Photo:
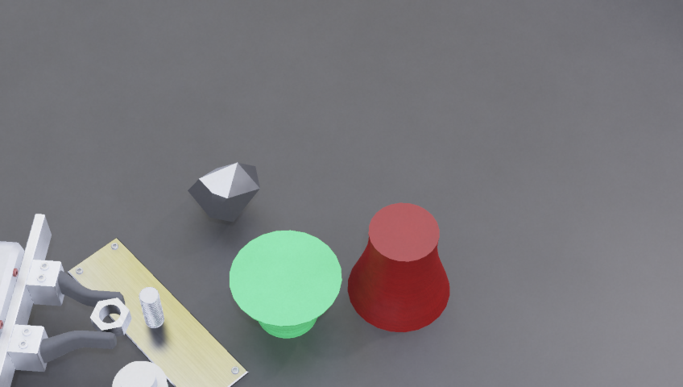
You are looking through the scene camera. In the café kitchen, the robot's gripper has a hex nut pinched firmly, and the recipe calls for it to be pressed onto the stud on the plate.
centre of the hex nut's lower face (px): (112,322)
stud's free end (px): (148,294)
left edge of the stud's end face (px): (139,297)
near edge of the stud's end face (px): (151,302)
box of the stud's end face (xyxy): [139, 286, 158, 303]
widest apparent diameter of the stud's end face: 20 px
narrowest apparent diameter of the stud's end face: 16 px
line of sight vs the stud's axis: 32°
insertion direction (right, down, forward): [-0.01, 0.59, 0.81]
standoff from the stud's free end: 6.6 mm
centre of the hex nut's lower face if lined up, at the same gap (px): (147,289)
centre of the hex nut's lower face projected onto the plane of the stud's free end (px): (114,328)
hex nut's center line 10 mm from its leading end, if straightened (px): (109,314)

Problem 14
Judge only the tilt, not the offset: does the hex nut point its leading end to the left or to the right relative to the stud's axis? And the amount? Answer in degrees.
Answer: 0°

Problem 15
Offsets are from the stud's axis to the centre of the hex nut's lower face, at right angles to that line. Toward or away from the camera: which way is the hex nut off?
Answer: Toward the camera

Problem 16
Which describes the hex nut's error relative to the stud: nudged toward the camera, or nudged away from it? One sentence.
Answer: It's nudged toward the camera.
